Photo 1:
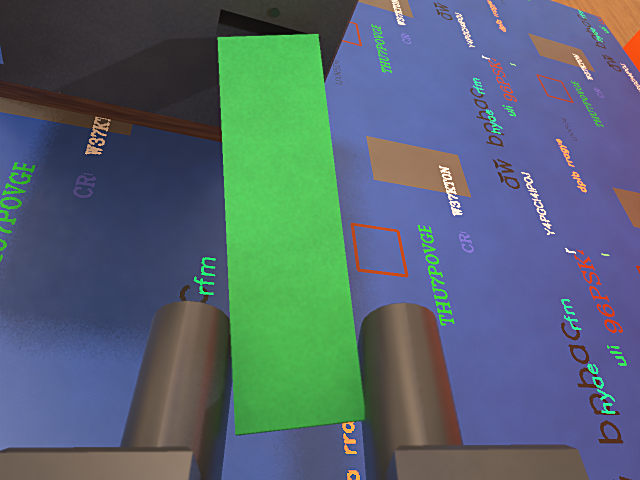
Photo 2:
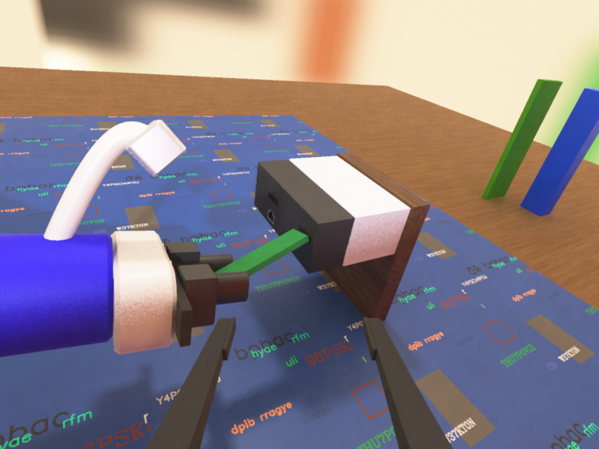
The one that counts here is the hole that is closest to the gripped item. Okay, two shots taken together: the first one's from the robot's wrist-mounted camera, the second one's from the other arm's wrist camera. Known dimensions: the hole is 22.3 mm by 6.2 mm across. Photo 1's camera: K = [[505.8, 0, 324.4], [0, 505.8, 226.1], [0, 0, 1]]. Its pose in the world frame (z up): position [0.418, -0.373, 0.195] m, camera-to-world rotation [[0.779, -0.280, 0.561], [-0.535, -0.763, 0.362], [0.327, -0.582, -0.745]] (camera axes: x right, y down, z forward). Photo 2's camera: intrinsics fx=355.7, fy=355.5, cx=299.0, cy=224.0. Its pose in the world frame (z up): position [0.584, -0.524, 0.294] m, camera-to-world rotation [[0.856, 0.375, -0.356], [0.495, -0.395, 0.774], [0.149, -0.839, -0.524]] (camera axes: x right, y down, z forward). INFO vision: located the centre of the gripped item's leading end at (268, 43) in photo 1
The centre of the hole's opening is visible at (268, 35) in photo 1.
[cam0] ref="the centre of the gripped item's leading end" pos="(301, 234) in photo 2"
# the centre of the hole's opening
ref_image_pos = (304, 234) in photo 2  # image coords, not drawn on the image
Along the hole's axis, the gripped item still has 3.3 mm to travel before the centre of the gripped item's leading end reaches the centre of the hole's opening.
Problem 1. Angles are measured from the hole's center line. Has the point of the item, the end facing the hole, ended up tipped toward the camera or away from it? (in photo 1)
Toward the camera
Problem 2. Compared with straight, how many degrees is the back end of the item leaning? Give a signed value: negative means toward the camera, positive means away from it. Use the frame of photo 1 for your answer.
+17°
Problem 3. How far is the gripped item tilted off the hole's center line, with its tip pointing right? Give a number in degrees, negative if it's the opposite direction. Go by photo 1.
-5
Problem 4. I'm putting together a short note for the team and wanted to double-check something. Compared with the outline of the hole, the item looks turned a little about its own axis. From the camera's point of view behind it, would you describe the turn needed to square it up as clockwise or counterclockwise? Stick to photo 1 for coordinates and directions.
Clockwise
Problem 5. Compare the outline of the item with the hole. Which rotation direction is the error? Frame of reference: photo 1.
Counterclockwise
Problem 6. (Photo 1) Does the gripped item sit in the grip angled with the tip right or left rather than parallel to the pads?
left
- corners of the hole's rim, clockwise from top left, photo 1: (220, 9), (320, 37), (312, 59), (215, 34)
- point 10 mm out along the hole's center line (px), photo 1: (267, 62)
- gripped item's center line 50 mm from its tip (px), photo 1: (287, 263)
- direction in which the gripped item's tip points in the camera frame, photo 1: [-0.11, -0.94, 0.33]
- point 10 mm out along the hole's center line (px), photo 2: (294, 236)
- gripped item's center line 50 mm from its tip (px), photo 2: (250, 263)
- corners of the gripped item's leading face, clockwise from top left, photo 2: (293, 228), (307, 235), (309, 240), (294, 233)
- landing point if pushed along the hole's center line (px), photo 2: (304, 233)
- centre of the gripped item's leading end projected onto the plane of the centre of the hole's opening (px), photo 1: (268, 34)
